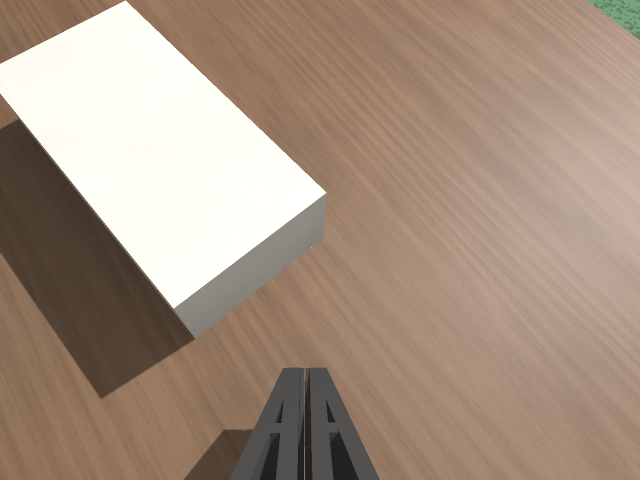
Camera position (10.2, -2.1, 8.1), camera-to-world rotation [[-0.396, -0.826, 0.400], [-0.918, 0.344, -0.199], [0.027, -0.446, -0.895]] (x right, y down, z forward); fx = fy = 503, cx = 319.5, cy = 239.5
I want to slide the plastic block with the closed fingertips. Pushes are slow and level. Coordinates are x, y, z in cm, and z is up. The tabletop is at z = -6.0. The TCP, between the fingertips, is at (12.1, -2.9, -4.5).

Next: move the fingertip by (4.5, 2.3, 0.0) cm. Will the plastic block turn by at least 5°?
Yes

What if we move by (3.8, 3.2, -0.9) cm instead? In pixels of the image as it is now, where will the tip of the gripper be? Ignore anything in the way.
(145, 317)

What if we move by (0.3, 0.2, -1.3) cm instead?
(293, 393)

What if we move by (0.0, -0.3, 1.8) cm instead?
(316, 374)

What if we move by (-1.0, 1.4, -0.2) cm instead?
(267, 458)
